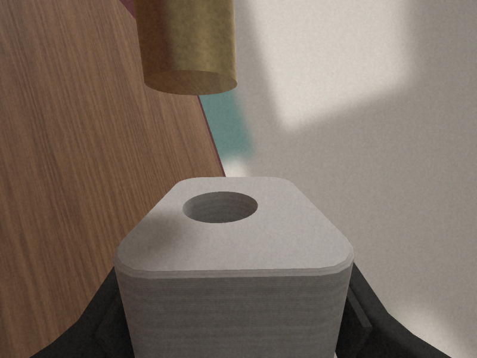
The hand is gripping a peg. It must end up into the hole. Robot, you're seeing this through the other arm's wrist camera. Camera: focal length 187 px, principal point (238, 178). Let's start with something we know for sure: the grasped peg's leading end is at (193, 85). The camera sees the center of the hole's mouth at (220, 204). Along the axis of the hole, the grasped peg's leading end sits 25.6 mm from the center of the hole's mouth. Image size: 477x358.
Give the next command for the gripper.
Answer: Tilt the peg's rear end 4.2° to the near side, pivoting on its tip. Move the peg 4.7 mm right. Then guide it straight in.
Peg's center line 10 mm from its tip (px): (188, 26)
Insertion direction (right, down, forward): [0.00, 0.96, 0.28]
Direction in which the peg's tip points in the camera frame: [0.04, 0.98, 0.22]
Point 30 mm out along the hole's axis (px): (216, 61)
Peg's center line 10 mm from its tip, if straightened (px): (189, 24)
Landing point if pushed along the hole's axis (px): (200, 205)
